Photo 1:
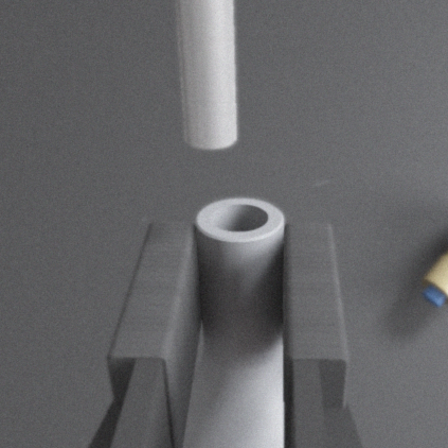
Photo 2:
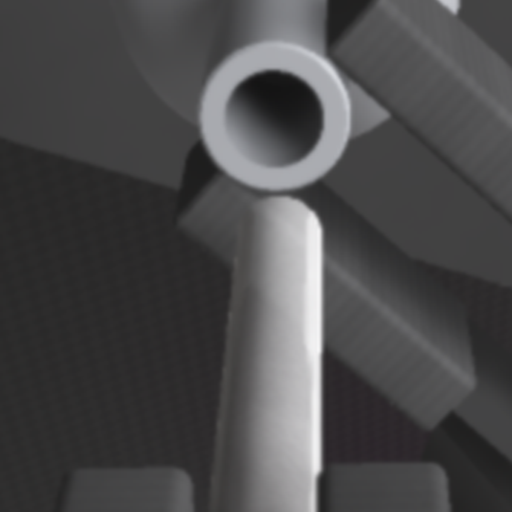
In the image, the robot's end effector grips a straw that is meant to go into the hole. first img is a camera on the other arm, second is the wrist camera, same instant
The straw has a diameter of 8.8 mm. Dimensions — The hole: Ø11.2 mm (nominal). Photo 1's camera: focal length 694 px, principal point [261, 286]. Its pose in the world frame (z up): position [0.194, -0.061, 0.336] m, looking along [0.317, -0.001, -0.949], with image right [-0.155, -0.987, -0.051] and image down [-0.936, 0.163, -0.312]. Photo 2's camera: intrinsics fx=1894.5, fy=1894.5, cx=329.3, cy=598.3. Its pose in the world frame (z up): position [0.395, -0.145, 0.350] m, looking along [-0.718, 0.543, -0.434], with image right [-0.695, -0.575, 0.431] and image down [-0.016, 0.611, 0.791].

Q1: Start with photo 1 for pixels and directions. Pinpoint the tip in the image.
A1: [210, 139]
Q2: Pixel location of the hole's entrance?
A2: [239, 217]
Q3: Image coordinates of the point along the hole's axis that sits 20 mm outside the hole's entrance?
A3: [236, 117]
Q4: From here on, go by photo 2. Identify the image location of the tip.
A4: [279, 236]
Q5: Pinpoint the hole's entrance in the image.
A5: [274, 119]
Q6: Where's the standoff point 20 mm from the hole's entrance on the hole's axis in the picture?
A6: [269, 182]
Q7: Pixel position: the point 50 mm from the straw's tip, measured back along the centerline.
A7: [266, 463]
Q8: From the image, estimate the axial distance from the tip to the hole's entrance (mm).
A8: 18.0 mm
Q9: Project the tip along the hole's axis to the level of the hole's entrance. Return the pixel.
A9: [282, 176]
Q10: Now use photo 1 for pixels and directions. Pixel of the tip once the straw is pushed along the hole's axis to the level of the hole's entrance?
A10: [215, 230]
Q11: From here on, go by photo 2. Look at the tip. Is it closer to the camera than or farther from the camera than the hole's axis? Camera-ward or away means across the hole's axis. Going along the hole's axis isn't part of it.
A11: Farther
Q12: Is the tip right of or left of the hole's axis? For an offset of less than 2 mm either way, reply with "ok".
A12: ok
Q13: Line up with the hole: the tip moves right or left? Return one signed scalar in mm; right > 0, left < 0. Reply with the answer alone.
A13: -1.4
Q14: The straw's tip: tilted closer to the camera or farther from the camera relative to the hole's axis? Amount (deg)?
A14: 0°
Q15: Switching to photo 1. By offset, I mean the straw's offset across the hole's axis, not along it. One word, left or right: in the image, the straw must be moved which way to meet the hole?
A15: right
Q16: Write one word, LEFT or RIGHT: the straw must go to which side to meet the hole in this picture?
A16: RIGHT
